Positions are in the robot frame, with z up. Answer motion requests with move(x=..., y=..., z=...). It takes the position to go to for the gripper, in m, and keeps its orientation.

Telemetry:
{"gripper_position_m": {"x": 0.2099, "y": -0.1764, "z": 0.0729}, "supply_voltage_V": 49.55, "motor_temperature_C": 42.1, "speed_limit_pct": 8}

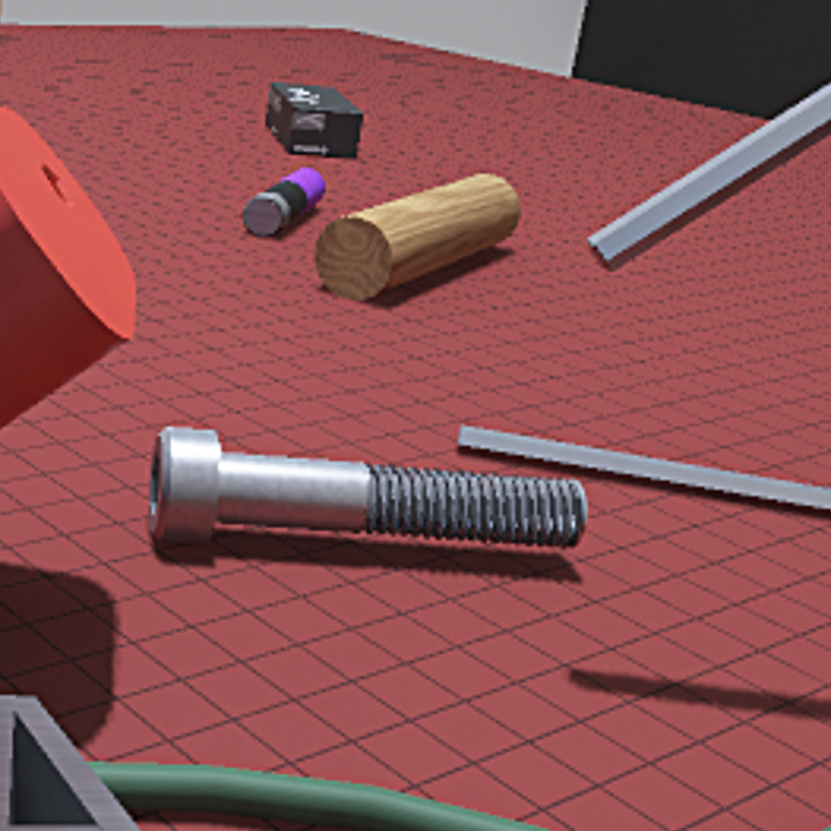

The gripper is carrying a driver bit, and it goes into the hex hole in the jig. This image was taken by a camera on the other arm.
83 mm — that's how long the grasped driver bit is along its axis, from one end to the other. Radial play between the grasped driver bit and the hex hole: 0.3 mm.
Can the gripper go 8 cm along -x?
move(x=0.1299, y=-0.1764, z=0.0729)
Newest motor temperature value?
42.1 C
